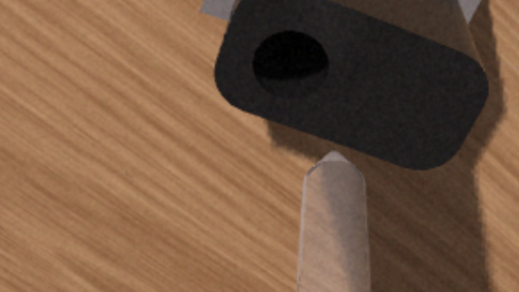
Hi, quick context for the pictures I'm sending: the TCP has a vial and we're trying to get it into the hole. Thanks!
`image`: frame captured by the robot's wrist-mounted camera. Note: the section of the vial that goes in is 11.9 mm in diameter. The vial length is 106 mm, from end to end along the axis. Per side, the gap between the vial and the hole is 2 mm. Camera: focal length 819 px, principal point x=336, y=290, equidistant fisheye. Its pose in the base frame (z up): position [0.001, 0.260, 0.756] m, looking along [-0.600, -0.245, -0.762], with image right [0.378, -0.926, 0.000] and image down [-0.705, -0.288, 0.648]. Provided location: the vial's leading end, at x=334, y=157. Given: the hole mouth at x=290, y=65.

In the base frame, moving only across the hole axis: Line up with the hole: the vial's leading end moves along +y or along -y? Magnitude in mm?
+y, 13.0 mm
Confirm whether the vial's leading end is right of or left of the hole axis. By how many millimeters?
Right, 9.7 mm
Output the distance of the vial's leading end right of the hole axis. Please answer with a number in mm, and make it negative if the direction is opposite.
9.7
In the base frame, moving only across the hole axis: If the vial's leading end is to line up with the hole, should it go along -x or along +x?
+x
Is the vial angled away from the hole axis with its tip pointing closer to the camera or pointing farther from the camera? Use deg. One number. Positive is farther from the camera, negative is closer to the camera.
0
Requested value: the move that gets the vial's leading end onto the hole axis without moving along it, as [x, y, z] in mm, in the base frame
[8.1, 13.0, 0.0]
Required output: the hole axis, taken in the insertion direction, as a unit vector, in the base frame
[0.00, 0.00, -1.00]
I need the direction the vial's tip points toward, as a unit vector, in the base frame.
[0.00, 0.00, -1.00]
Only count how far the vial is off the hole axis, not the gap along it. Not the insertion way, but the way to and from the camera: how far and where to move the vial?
11.8 mm closer to the camera
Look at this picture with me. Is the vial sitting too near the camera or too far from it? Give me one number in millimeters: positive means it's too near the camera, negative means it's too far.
-11.8 mm
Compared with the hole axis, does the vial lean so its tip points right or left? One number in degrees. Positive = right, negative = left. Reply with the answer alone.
0
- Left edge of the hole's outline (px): x=252, y=64
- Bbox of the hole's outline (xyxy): [252, 30, 329, 99]
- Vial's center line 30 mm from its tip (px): x=334, y=250
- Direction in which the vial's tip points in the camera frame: [0.00, -0.65, 0.76]
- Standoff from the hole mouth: 16.5 mm
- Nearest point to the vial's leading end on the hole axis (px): x=286, y=101
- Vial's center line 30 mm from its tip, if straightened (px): x=334, y=250
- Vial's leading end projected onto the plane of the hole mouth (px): x=334, y=117
